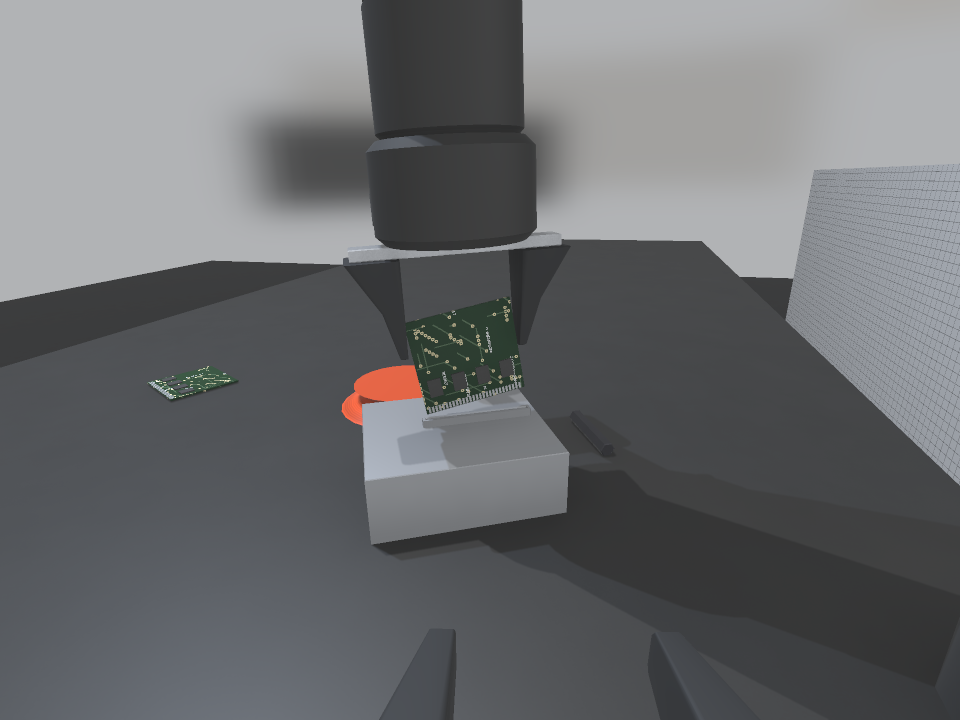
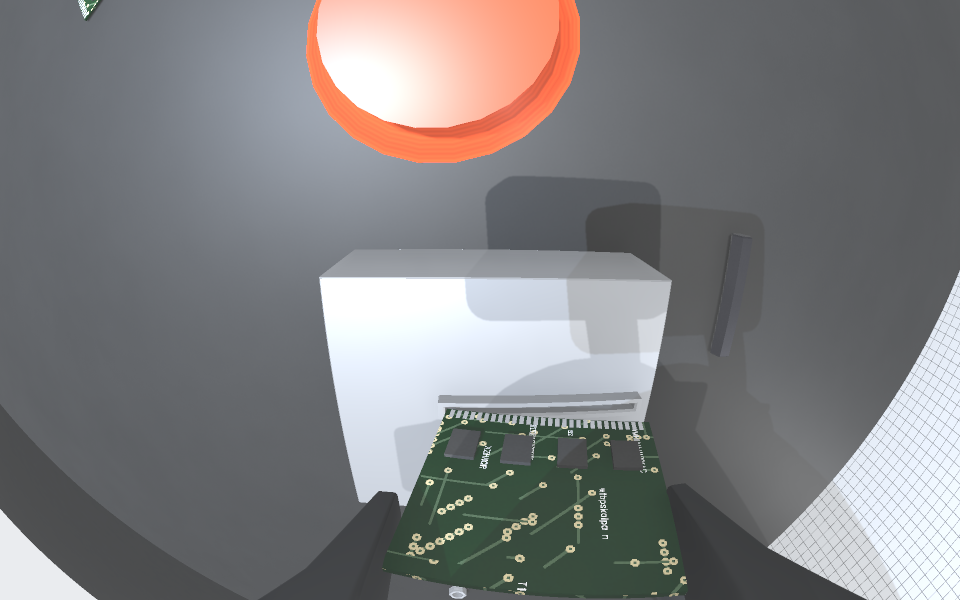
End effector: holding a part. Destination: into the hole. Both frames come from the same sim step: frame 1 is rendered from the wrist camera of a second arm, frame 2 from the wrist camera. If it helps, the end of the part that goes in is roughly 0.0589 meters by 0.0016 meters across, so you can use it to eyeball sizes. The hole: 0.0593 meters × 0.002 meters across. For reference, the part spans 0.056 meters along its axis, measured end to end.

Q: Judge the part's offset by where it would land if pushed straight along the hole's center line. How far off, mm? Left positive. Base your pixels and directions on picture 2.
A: -1 mm
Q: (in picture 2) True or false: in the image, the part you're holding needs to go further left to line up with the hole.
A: True
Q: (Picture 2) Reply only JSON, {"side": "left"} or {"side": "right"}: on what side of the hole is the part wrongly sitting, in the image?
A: {"side": "right"}
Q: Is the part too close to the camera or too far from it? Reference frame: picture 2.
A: Too close
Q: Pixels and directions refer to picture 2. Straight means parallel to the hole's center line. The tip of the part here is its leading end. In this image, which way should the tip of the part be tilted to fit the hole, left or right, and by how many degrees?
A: Left, 10 degrees
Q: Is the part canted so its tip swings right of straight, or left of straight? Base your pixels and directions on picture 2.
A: Right
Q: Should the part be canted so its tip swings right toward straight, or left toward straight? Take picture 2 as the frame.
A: Left
